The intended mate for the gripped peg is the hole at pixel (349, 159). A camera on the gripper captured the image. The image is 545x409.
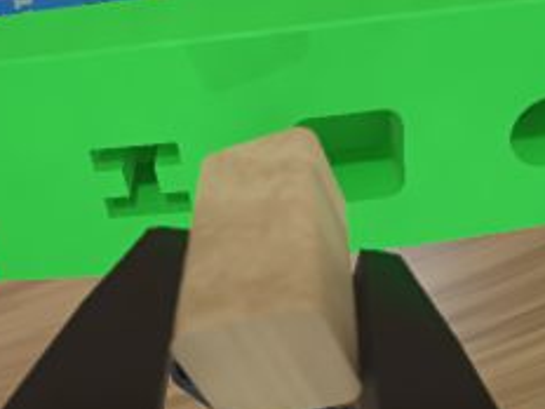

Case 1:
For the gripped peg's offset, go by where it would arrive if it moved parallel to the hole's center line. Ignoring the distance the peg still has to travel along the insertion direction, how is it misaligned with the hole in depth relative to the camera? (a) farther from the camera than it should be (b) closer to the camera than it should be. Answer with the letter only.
b
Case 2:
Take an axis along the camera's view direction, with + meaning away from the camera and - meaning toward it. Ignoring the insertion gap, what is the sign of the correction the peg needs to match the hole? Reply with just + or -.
+
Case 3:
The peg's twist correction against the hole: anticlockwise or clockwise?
The twist correction is clockwise.
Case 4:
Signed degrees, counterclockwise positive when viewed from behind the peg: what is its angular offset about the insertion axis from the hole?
+15
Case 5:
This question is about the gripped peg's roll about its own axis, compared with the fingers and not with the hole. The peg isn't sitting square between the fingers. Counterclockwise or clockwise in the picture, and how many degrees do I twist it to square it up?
Clockwise, 29°
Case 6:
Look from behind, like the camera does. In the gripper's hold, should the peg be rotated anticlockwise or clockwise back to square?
It should be rotated clockwise by 29 degrees.
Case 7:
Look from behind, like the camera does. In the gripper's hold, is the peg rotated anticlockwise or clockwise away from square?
It's rotated anticlockwise by 29 degrees.
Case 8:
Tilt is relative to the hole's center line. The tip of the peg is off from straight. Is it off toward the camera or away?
away
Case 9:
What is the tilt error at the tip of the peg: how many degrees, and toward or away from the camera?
2° away from the camera
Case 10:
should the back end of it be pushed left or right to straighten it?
right
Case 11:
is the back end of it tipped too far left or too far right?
left
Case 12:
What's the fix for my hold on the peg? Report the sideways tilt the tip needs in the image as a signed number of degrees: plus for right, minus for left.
-3°
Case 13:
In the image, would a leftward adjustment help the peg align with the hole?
No
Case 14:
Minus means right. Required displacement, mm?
-10.9 mm
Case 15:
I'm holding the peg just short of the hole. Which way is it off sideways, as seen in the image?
Left.
